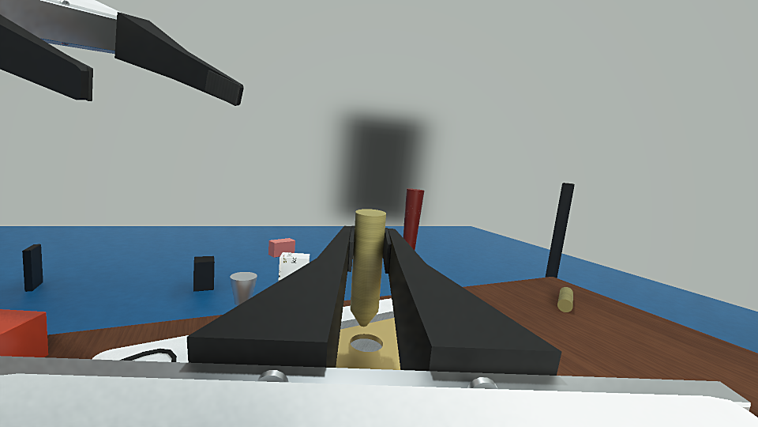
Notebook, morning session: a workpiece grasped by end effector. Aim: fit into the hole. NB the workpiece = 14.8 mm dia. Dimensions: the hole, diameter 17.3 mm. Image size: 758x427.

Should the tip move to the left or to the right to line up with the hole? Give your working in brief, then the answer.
Tip at (363, 324), hole at (366, 342)
Gap along the axis ≈ 8.1 mm
Pushed straight in, it lands at (362, 338)
Its miss has a component of 4.9 px to the left
Scale that way ≈ 1.91 px/mm
Offset = 4.9 / 1.91 = 2.6 mm
Final answer: Right
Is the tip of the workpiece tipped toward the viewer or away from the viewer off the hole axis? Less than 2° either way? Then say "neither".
Away
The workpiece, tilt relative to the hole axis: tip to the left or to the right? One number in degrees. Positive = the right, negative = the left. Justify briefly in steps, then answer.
Tip at (363, 324)
50 mm back along its center line: (369, 232)
If it were straight, that would be at (372, 231)
The difference has a component of 2.8 px to the left
At about 2.02 px/mm, that's 2.8 / 2.02 = 1.4 mm
Its top leans asin(1.4 / 50) = 2° that way, so its tip points to the right
Final answer: 2
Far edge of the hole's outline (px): (367, 334)
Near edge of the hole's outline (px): (365, 351)
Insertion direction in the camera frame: [-0.10, 0.98, 0.15]
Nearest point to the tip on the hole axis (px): (368, 327)
